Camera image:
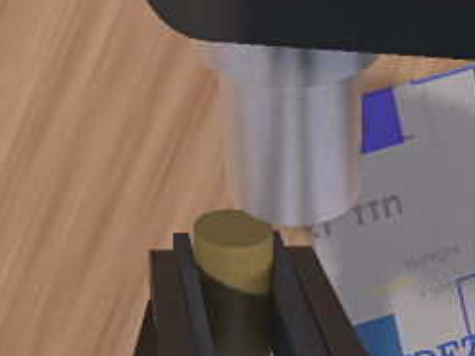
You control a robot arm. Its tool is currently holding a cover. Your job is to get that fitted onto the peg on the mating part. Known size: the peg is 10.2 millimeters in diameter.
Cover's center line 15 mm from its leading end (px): (289, 78)
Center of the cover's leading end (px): (292, 183)
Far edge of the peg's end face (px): (234, 209)
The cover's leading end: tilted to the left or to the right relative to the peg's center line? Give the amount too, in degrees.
Right, 3°
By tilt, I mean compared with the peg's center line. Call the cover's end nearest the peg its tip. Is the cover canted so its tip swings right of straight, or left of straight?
Right
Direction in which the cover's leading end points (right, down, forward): [0.15, 0.86, 0.49]
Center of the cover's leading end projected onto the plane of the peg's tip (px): (290, 257)
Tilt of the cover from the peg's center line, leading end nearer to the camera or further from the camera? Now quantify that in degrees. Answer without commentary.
Further, 13°
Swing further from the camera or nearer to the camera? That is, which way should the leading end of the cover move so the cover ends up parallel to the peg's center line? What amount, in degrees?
Nearer, 13°
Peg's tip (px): (232, 227)
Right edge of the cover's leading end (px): (360, 184)
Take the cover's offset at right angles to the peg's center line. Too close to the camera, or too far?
Too close.
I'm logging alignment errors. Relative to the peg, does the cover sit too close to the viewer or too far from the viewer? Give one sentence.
It sits too close to the viewer.
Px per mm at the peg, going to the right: 7.9
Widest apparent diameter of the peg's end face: 79 px
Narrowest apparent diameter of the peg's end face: 38 px
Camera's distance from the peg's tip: 13.3 cm
